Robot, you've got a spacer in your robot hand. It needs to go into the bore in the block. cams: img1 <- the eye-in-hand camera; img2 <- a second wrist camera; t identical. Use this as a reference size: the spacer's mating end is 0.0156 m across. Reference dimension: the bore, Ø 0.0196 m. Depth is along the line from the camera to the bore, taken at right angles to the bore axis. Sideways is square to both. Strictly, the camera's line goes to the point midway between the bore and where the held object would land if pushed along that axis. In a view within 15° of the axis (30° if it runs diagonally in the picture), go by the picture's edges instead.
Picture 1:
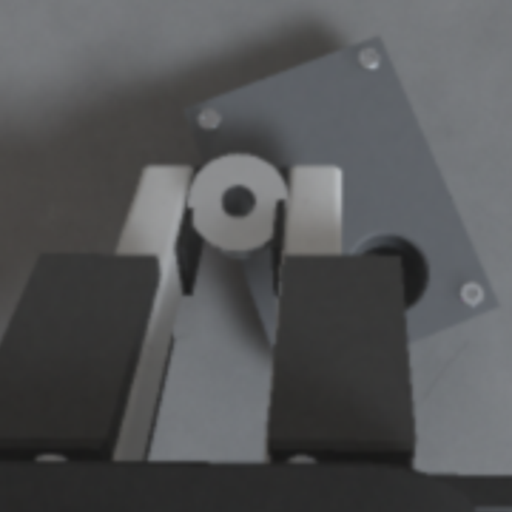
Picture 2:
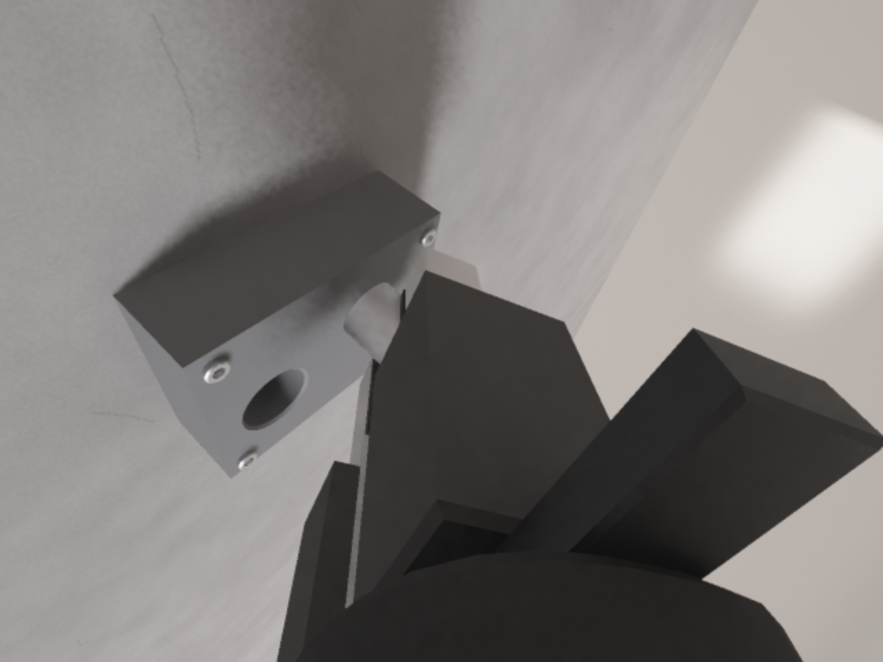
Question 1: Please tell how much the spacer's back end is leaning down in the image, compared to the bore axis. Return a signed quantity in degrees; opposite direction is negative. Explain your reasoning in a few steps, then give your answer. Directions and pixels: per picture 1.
Tip at [242, 227]
20 mm back along its center line: [239, 206]
If it were straight, that would be at [229, 211]
The difference has a component of 4.5 px up in the image
At about 4.53 px/mm, that's 4.5 / 4.53 = 1.0 mm
Its back end leans asin(1.0 / 20) = 3° that way, so its tip points down in the image
Answer: -3
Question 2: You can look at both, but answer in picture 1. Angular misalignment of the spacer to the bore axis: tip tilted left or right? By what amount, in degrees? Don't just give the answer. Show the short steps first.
Tip at [242, 227]
20 mm back along its center line: [239, 206]
If it were straight, that would be at [229, 211]
The difference has a component of 9.4 px right
At about 4.61 px/mm, that's 9.4 / 4.61 = 2.0 mm
Its back end leans asin(2.0 / 20) = 6° that way, so its tip points left
Answer: left, 6°
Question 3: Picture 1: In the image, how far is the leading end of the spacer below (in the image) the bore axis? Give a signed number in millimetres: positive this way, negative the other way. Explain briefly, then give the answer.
Tip at [242, 227], bore at [387, 272]
Gap along the axis ≈ 9.6 mm
Pushed straight in, it lands at [247, 234]
Its miss has a component of 38.1 px up in the image
Scale that way ≈ 3.94 px/mm
Offset = 38.1 / 3.94 = 9.7 mm
Answer: -9.7
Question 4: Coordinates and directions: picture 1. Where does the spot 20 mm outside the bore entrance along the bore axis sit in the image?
[391, 261]
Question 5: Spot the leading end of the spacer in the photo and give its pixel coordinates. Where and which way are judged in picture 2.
[367, 307]
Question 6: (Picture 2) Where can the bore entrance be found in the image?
[277, 399]
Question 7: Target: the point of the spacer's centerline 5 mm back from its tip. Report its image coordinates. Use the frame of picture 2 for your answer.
[382, 321]
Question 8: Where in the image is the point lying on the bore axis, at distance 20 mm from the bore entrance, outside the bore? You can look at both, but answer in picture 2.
[327, 448]
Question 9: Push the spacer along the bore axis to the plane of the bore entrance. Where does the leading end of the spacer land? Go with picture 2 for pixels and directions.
[340, 285]
